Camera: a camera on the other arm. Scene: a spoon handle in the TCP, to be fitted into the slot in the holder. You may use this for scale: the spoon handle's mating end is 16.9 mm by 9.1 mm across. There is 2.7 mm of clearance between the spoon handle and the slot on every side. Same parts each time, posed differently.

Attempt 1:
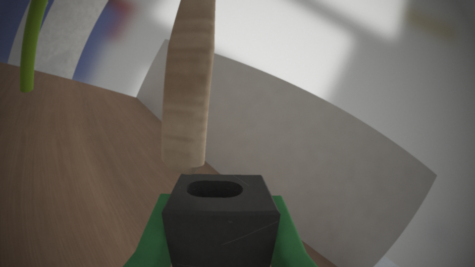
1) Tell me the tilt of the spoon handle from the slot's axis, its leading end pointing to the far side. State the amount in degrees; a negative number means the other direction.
2.3
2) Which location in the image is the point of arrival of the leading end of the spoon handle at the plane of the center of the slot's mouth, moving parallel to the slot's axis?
(183, 187)
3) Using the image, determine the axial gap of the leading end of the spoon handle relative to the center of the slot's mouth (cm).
0.72 cm

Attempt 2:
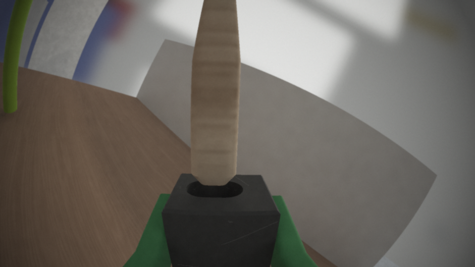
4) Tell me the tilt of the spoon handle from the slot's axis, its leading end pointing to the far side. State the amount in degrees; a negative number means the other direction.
0.0
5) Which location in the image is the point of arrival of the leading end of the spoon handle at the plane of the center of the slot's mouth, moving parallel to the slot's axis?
(213, 188)
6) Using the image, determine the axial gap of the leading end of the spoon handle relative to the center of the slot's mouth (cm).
0.26 cm
